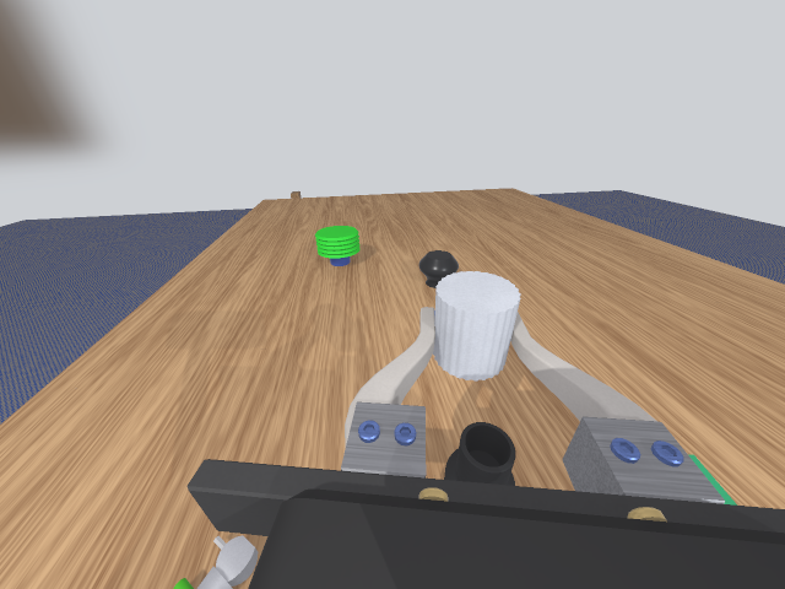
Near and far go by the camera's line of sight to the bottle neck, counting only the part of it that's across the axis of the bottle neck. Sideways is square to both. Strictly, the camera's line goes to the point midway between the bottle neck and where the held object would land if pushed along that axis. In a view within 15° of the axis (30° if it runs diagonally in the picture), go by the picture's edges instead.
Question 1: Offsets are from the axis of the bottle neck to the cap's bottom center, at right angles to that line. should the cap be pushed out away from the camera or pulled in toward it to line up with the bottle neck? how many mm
pulled in toward the camera, 15.7 mm

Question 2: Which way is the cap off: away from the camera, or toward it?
away

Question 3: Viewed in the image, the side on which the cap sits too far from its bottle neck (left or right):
Left

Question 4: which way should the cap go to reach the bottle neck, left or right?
right

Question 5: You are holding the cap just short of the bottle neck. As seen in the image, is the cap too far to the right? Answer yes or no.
No

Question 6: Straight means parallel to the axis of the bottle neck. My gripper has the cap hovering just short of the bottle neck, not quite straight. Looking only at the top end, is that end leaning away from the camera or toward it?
Toward the camera.
